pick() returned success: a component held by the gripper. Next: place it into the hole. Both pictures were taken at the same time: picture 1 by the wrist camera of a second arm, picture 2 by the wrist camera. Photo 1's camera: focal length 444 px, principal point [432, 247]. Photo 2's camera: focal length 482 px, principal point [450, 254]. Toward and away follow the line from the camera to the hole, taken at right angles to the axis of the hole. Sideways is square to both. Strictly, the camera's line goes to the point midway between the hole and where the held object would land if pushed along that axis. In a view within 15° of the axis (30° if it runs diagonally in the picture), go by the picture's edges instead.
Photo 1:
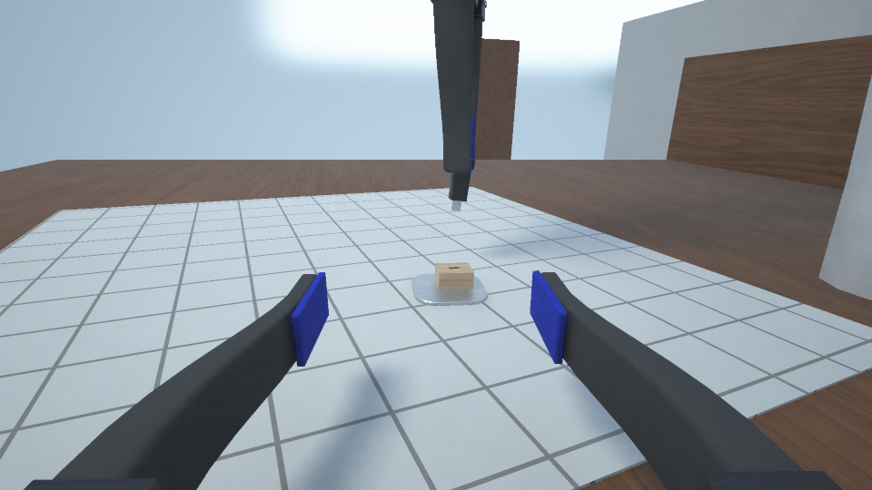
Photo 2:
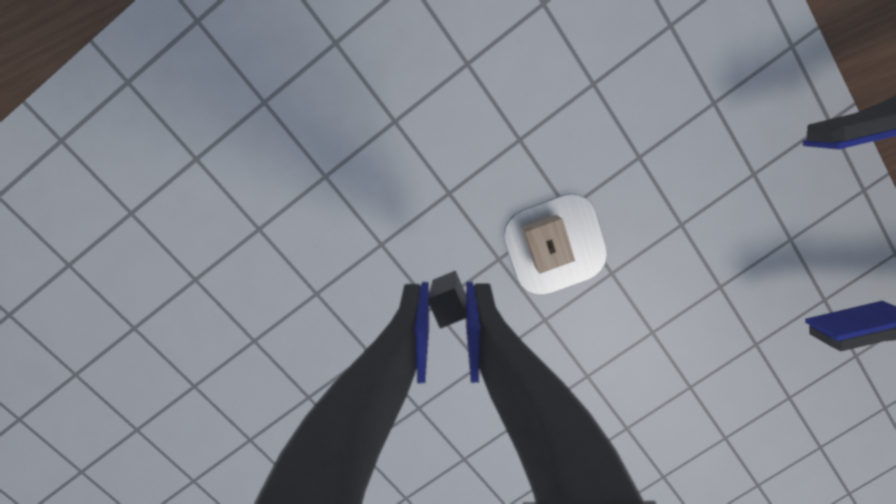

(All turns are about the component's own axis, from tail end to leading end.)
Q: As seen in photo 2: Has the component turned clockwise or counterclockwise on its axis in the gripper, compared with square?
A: Counterclockwise

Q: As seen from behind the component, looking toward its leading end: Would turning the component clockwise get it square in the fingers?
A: Yes

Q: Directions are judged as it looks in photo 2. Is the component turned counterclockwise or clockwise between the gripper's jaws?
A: Counterclockwise
